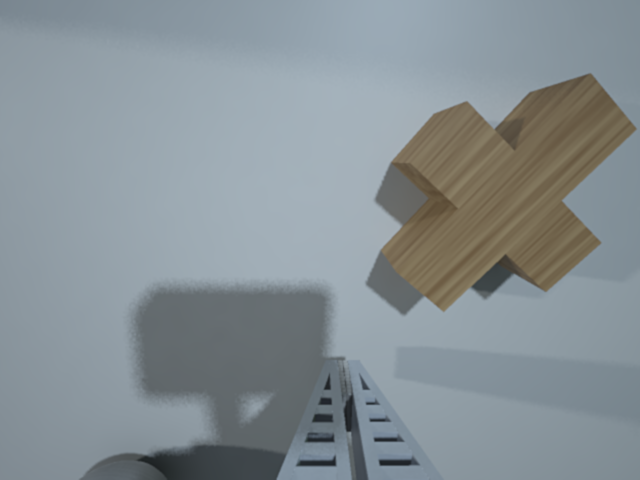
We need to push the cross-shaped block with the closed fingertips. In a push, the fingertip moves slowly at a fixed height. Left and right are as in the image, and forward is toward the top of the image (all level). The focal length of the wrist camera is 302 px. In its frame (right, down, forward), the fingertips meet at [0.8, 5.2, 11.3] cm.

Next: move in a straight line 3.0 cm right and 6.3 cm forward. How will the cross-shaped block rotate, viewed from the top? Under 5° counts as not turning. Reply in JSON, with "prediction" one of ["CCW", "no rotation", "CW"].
{"prediction": "CW"}

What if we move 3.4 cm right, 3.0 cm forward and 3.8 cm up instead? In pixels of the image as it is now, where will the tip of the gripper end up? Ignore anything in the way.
[506, 381]

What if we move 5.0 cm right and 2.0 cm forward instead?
[480, 329]

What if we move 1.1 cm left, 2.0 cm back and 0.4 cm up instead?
[313, 428]
